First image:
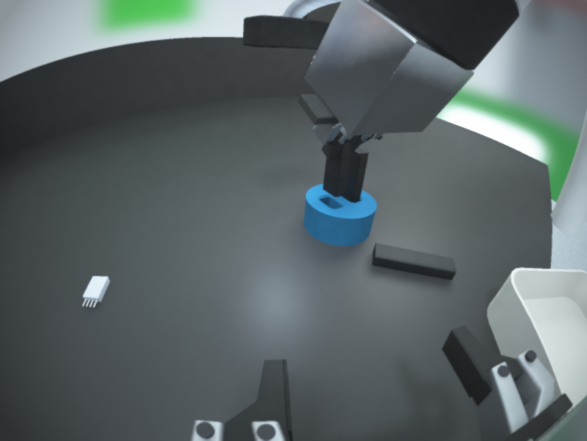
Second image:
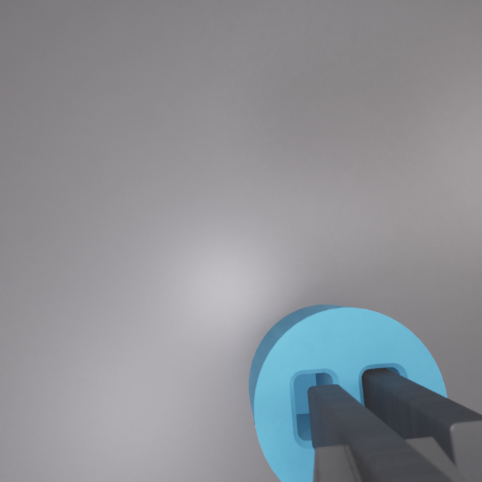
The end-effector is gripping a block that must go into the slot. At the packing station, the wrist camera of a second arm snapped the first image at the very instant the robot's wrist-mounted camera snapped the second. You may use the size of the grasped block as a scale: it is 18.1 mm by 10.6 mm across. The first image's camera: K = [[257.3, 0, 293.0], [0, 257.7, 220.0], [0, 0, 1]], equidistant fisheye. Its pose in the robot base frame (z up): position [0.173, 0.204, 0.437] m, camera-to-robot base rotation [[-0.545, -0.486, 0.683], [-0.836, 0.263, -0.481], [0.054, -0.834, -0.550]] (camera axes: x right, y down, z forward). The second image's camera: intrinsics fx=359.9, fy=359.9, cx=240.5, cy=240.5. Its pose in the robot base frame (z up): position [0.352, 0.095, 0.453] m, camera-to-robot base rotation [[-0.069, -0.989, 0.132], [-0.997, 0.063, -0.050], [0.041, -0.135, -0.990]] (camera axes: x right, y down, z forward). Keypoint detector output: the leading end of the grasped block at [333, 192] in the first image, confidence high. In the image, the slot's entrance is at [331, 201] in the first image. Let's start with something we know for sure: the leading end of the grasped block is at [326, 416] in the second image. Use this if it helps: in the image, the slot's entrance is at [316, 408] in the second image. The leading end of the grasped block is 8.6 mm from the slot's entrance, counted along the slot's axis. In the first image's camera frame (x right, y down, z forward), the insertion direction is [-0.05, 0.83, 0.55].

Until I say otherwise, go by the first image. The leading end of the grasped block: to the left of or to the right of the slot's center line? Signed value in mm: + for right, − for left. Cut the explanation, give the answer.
0.5

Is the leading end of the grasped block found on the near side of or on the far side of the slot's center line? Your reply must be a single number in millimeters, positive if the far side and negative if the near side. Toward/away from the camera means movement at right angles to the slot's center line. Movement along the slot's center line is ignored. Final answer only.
0.8

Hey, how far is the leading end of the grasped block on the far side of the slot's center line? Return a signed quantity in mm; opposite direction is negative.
0.8
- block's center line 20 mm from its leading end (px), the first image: [336, 170]
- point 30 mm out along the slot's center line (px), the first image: [335, 168]
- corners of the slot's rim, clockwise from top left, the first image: [317, 197], [329, 194], [344, 205], [333, 208]
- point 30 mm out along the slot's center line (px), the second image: [348, 448]
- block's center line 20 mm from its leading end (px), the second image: [349, 445]
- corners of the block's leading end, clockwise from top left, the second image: [306, 386], [341, 383], [347, 447], [312, 450]
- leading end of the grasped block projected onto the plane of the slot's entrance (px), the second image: [319, 407]
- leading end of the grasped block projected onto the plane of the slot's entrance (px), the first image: [331, 201]
